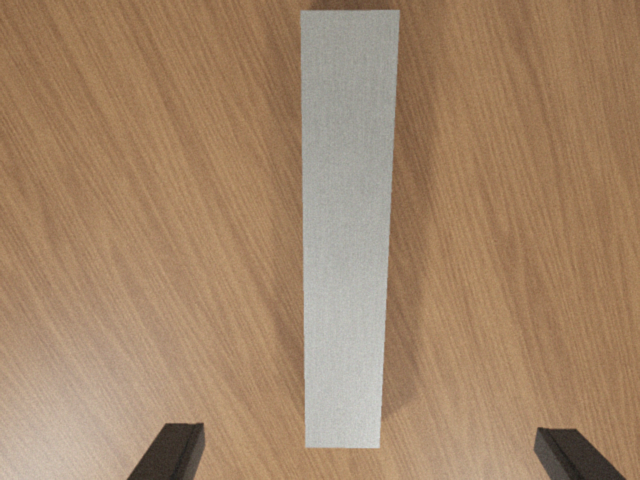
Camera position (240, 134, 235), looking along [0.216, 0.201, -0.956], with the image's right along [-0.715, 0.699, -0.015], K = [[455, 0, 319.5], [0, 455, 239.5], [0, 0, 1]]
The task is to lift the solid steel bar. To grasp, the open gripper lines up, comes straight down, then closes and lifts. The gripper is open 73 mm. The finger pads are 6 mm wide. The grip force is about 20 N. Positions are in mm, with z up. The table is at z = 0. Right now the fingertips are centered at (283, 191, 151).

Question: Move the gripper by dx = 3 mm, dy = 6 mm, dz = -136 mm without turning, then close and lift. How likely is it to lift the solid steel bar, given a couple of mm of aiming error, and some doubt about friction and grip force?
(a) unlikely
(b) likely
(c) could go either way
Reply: c
